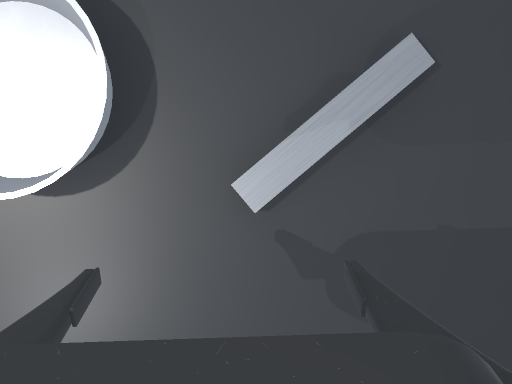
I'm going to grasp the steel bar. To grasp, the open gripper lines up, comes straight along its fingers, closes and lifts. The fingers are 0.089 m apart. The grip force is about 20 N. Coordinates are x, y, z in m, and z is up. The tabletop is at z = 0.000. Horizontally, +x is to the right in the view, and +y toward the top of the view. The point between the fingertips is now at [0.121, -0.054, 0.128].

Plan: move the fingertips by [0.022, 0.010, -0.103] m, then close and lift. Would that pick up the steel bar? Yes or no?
No

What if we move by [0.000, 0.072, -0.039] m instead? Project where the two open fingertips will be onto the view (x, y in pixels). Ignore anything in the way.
[125, 92] and [327, 87]

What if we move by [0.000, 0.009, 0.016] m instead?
[85, 258] and [353, 250]

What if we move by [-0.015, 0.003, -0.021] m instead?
[78, 257] and [296, 250]

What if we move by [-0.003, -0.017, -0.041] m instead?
[123, 292] and [318, 285]

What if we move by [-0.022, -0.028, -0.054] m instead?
[89, 307] and [274, 301]

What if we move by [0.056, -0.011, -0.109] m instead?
[251, 249] and [399, 245]

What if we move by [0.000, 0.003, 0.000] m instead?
[100, 266] and [343, 259]

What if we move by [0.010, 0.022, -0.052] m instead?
[155, 202] and [342, 197]
